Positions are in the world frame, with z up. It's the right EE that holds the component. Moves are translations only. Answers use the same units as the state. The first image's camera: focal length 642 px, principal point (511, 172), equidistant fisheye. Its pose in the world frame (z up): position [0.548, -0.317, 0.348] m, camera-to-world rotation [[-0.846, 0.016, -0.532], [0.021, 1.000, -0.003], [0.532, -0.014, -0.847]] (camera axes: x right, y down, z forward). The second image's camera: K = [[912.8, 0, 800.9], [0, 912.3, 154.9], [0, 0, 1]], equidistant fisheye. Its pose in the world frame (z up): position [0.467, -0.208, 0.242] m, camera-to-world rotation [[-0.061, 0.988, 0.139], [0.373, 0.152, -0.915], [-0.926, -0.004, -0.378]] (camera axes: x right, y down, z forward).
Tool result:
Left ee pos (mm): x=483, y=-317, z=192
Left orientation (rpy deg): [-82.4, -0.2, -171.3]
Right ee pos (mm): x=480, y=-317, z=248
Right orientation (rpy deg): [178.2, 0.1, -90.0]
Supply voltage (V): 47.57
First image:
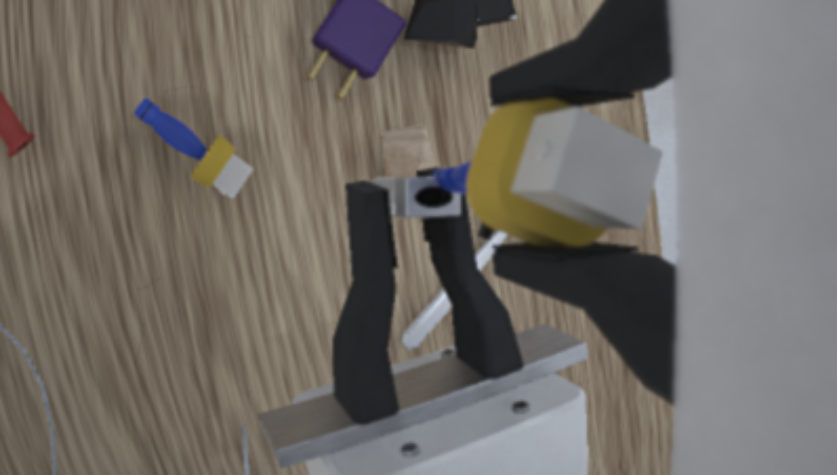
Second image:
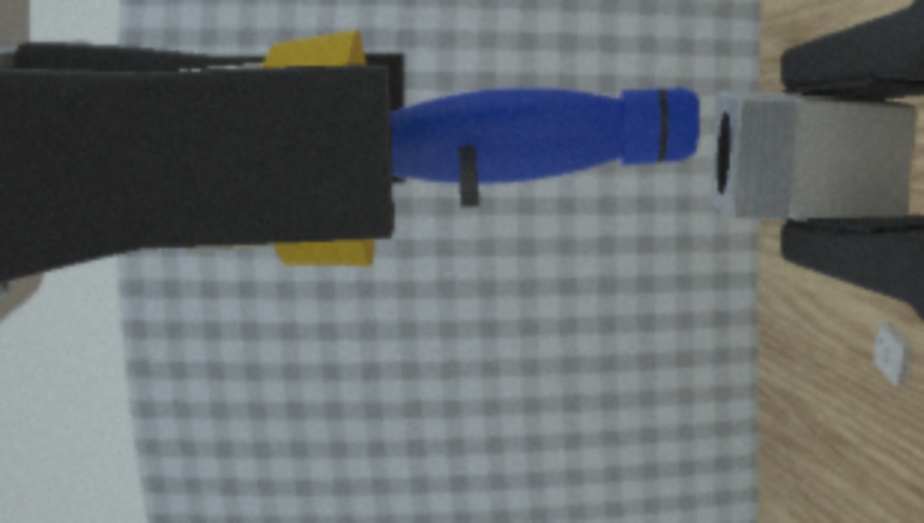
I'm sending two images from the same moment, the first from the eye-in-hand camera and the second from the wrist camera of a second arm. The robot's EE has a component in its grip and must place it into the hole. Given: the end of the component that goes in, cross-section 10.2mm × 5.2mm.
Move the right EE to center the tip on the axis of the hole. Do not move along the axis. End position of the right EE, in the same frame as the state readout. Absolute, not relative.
x=483, y=-313, z=248
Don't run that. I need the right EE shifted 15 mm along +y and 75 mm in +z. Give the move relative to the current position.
x=0, y=15, z=75
